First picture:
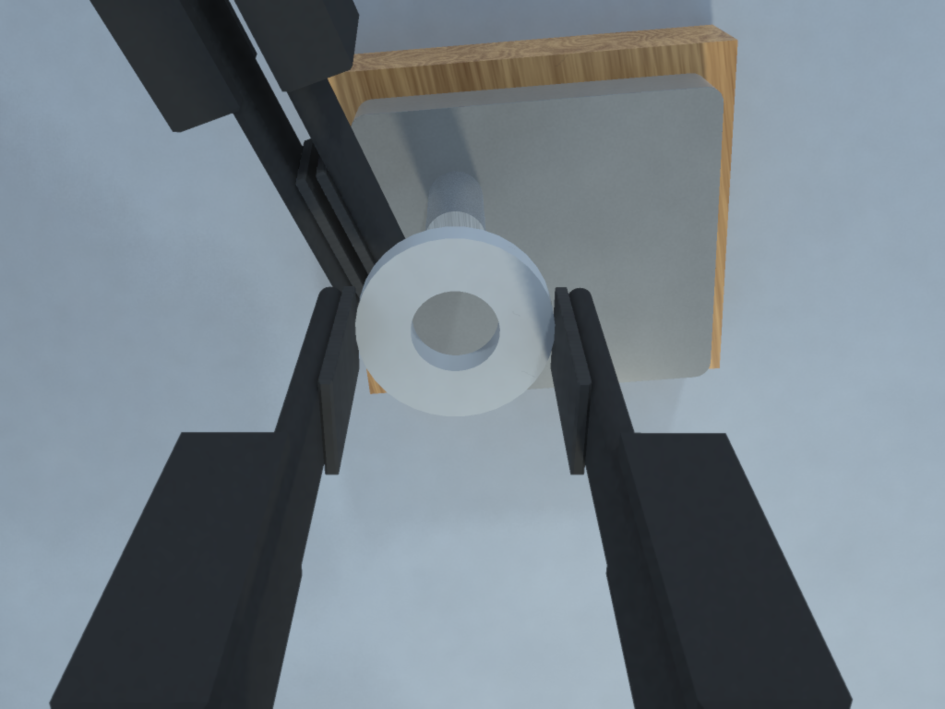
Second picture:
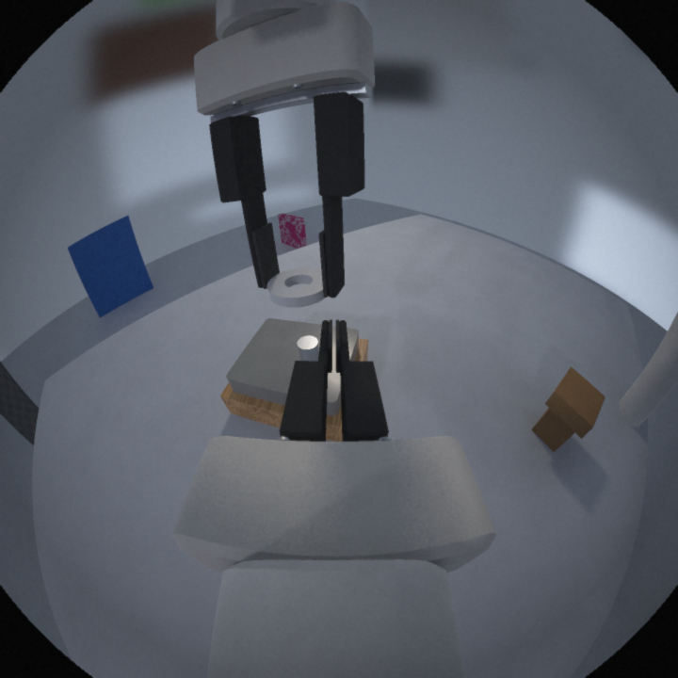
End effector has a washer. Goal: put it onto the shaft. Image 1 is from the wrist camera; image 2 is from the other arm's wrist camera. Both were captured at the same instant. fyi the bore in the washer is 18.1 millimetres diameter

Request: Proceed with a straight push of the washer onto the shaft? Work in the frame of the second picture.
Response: Yes. It's lined up and straight, so slide it straight on.
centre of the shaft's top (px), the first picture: (455, 240)
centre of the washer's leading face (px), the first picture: (455, 317)
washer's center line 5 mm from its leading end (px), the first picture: (455, 327)
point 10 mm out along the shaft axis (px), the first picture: (455, 255)
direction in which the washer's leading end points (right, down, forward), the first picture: [-0.01, -0.48, 0.88]
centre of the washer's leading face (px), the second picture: (299, 290)
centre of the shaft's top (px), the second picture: (307, 342)
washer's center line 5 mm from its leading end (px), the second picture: (298, 283)
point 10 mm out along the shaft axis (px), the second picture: (305, 332)
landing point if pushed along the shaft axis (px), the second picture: (307, 342)
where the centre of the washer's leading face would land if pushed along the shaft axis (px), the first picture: (455, 240)
